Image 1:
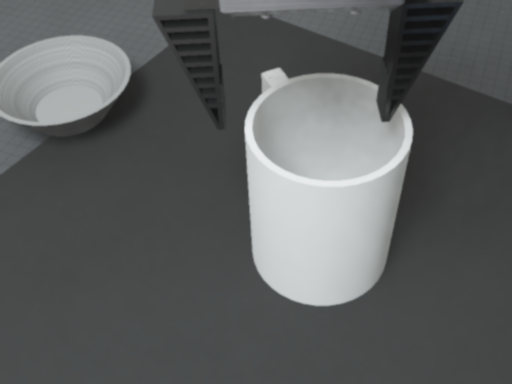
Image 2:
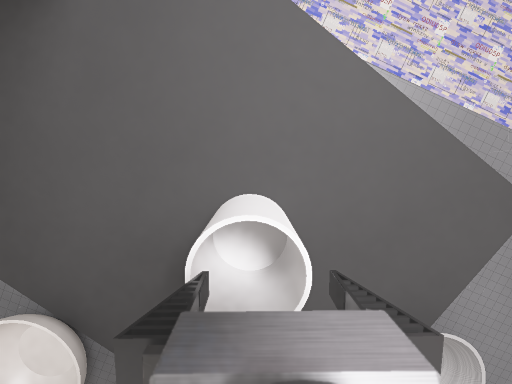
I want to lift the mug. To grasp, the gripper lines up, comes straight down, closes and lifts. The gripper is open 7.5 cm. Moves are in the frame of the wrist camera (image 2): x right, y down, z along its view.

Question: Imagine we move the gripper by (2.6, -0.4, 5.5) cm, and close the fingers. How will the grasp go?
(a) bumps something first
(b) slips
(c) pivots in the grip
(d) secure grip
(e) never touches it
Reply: d

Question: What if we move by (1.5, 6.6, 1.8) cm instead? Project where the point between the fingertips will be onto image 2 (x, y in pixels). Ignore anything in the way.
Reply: (289, 368)

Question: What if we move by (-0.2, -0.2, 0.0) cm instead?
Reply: (266, 278)

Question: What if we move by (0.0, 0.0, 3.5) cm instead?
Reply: (267, 266)
